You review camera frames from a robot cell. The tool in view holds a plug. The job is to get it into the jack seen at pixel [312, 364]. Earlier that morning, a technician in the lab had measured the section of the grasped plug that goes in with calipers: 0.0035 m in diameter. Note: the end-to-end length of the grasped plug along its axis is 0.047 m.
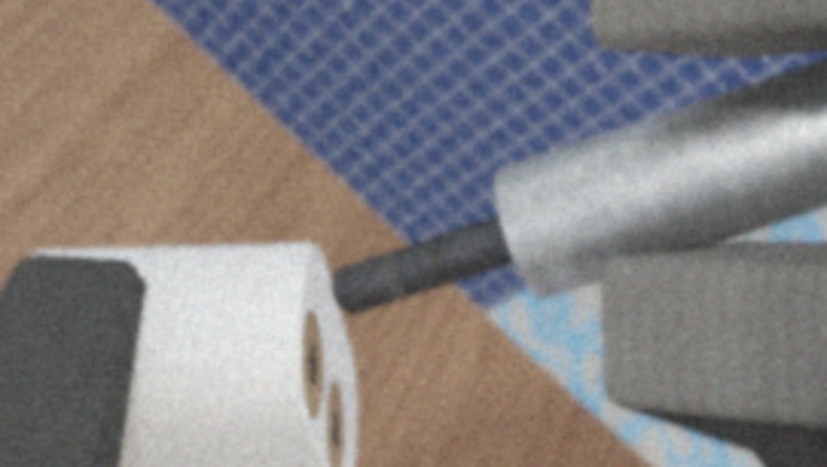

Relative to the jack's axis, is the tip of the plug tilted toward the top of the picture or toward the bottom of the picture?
Down

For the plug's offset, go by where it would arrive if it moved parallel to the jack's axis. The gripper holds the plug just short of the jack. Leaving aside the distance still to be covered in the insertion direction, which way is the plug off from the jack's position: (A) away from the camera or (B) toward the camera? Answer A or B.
B

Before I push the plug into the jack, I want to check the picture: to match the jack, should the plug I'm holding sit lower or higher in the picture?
lower

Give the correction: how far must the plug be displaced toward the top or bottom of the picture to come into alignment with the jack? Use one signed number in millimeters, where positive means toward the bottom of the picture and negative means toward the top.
+5.5 mm

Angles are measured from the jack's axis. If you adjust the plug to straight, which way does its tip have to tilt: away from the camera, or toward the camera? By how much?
Toward the camera, 13 degrees
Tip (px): (339, 293)
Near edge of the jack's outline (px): (308, 365)
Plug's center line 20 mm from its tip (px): (604, 206)
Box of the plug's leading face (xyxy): [331, 277, 347, 310]
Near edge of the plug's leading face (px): (332, 294)
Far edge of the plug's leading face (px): (345, 293)
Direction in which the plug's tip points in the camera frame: [-0.93, 0.31, 0.21]
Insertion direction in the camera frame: [-1.00, 0.03, 0.03]
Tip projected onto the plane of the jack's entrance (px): (251, 295)
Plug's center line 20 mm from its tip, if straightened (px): (622, 285)
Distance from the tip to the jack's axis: 22.8 mm
